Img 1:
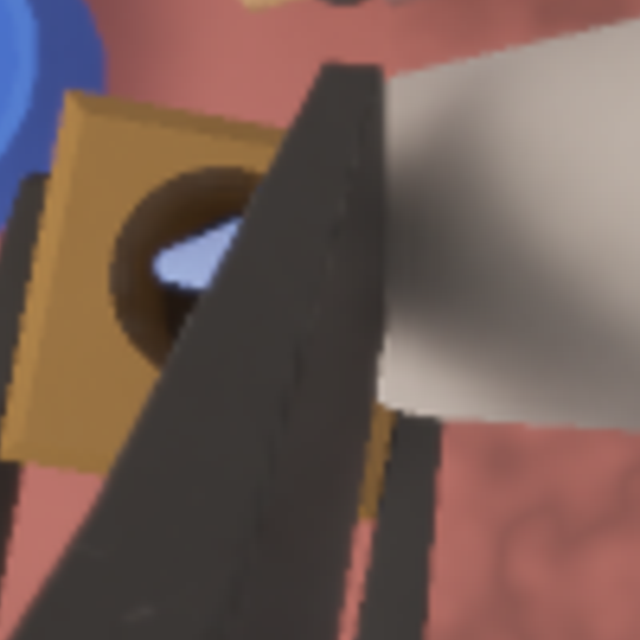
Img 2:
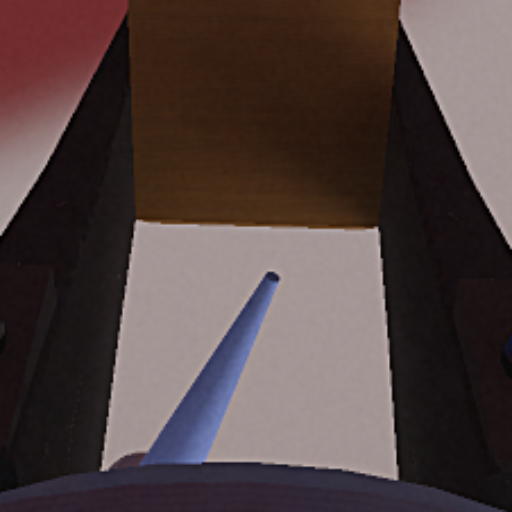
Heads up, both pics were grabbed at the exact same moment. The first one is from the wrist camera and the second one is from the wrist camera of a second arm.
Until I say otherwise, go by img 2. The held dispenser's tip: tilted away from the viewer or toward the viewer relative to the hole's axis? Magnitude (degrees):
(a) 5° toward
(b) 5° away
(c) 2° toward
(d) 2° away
c
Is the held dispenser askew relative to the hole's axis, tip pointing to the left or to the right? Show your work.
Tip at (272, 276)
30 mm back along its center line: (204, 405)
If it were straight, that would be at (267, 420)
The difference has a component of 62.7 px to the left
At about 6.1 px/mm, that's 62.7 / 6.1 = 10.3 mm
Its back end leans asin(10.3 / 30) = 20° that way, so its tip points to the right
Answer: Right
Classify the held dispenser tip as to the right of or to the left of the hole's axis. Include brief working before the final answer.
Tip at (272, 276), hole at (260, 159)
Gap along the axis ≈ 20.5 mm
Pushed straight in, it lands at (277, 162)
Its miss has a component of 17.3 px to the right
Scale that way ≈ 7.09 px/mm
Offset = 17.3 / 7.09 = 2.4 mm
Answer: Right
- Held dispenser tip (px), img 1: (171, 265)
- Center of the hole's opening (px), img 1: (222, 277)
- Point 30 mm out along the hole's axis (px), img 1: (197, 258)
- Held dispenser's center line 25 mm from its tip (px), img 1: (278, 256)
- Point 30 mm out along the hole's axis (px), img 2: (255, 322)
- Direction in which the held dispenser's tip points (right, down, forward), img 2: [0.37, -0.80, -0.48]
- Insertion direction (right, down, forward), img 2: [0.03, -0.88, -0.47]
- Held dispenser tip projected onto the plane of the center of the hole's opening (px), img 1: (190, 278)
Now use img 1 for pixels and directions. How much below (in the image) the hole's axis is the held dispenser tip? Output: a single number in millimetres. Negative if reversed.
+0.1
